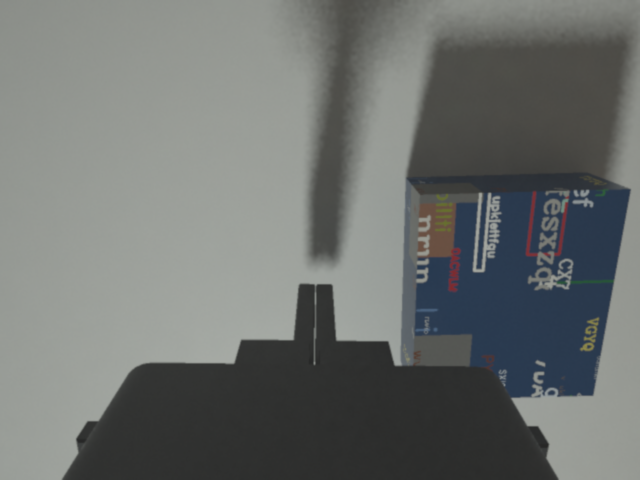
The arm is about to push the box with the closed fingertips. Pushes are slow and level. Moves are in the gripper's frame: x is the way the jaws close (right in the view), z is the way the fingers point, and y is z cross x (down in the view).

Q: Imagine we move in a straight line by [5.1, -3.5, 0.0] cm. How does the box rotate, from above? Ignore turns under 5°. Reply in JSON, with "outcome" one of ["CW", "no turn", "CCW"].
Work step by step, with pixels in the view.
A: The push goes from [315, 316] to [498, 207].
In the view, it goes mostly right.
The center of mass is at [499, 286].
The push's line passes above the center of mass.
Pushing right, above the center of mass, turns it clockwise.
Answer: {"outcome": "CW"}
